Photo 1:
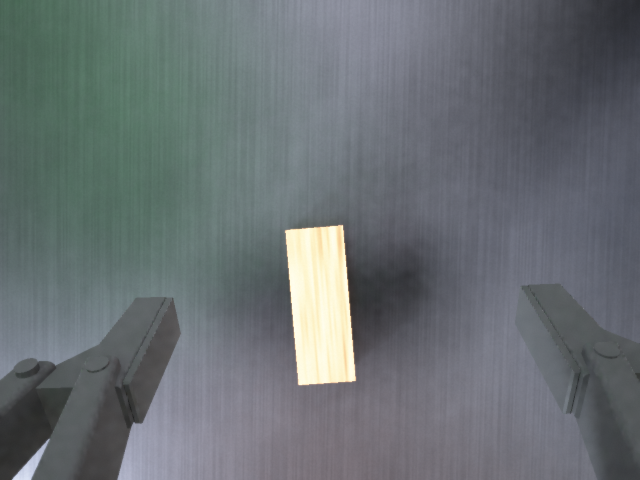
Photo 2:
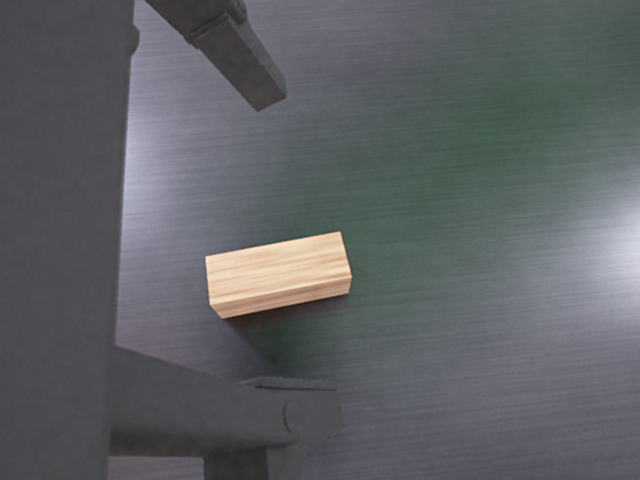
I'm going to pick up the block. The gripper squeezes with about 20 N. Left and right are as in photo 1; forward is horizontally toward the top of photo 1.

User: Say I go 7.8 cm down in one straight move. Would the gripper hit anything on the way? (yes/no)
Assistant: yes
